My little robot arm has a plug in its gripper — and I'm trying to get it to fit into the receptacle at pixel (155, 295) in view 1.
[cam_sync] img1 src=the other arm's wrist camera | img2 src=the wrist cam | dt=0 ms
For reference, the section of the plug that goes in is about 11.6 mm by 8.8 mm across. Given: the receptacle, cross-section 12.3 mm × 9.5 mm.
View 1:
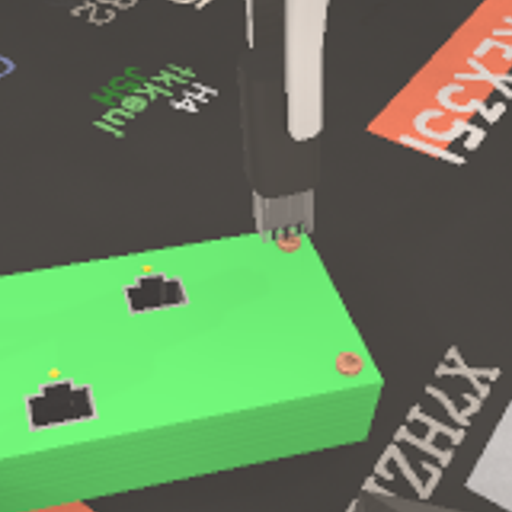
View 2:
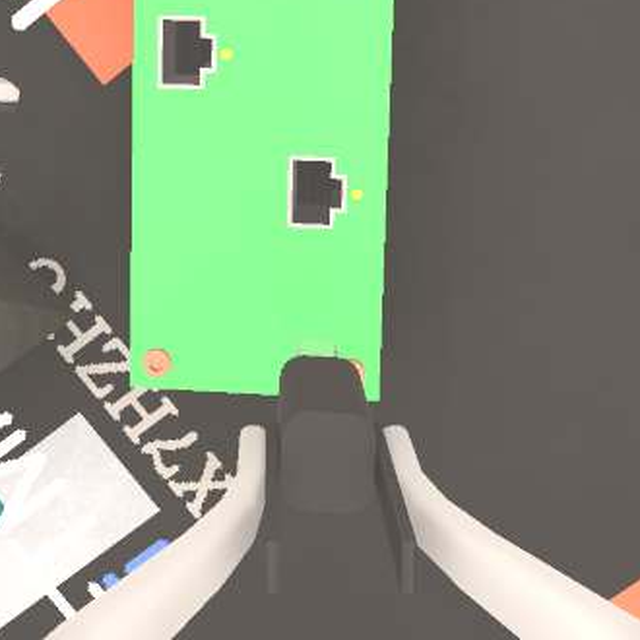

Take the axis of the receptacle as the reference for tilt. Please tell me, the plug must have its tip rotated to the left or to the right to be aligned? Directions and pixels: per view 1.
To the left.
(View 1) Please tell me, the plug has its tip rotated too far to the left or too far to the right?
Too far to the right.
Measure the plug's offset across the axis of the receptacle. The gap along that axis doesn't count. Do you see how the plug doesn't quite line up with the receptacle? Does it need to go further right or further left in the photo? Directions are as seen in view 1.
It needs to go further left.
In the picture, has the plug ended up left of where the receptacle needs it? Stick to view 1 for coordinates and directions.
No
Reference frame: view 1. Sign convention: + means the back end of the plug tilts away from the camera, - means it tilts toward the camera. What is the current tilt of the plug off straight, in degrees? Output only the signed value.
+2
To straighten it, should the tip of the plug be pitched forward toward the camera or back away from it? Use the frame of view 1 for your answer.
The tip should be pitched back away from the camera.
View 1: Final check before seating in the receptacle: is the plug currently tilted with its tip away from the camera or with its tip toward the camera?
It is tilted with its tip 2° toward the camera.
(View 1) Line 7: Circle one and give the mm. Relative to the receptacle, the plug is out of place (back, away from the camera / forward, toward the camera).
Back, away from the camera, 12.0 mm
